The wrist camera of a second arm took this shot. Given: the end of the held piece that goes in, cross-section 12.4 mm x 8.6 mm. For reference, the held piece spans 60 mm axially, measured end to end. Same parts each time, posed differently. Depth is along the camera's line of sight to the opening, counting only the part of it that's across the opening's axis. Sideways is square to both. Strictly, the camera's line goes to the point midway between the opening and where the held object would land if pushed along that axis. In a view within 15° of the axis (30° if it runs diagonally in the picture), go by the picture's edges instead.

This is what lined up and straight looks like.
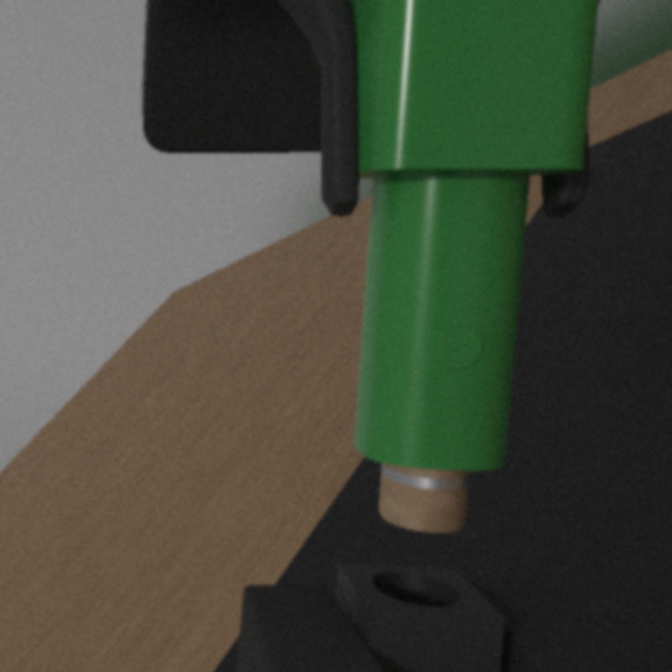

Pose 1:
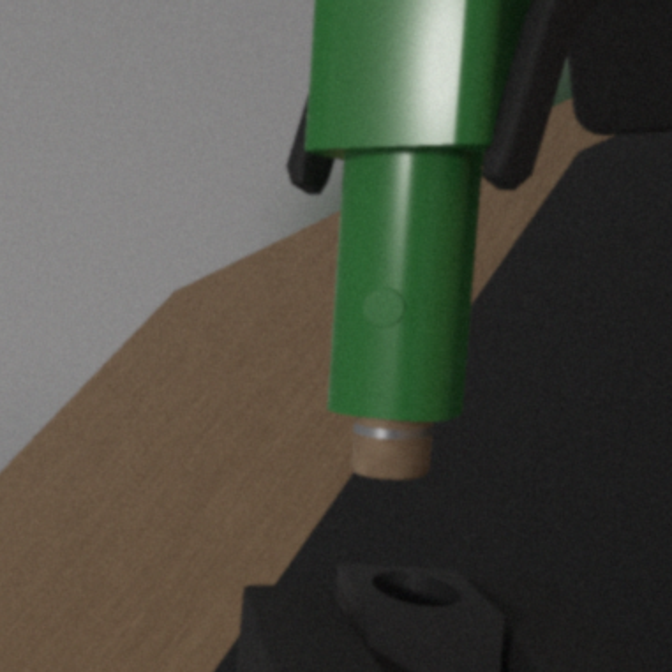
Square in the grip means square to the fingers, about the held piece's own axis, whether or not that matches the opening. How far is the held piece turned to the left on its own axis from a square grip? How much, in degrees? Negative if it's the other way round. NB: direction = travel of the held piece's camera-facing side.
-20

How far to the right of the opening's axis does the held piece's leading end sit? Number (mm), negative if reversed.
-3.7

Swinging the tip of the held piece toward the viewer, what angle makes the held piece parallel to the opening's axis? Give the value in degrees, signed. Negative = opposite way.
-1

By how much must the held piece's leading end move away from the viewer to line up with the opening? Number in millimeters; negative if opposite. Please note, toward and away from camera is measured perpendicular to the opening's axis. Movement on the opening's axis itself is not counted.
-11.9

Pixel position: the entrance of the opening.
(415, 588)

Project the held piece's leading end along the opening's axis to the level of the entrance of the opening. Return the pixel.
(383, 557)

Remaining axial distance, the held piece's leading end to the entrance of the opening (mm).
11.1 mm
